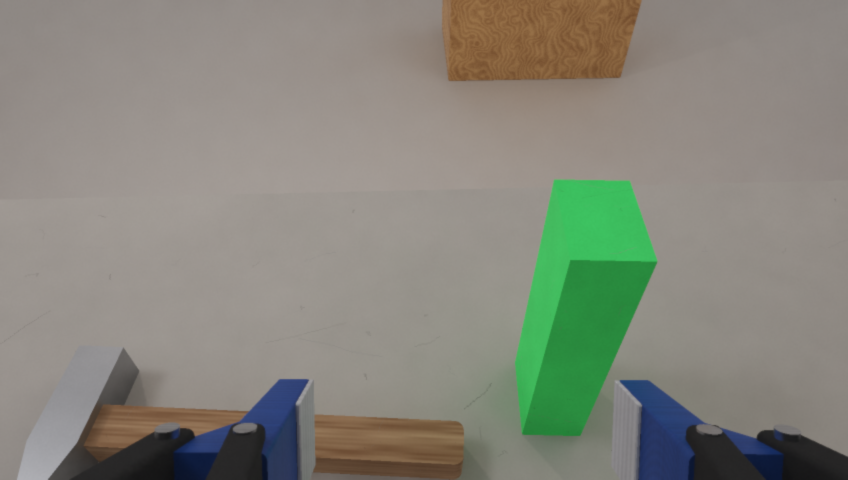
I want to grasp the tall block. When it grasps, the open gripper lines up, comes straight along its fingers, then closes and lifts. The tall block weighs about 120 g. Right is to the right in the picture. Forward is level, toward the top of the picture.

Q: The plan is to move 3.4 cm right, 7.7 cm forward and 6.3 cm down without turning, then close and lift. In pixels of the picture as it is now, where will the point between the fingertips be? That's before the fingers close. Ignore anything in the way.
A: [526, 323]

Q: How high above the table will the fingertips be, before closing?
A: 5.5 cm

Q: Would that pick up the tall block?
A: Yes
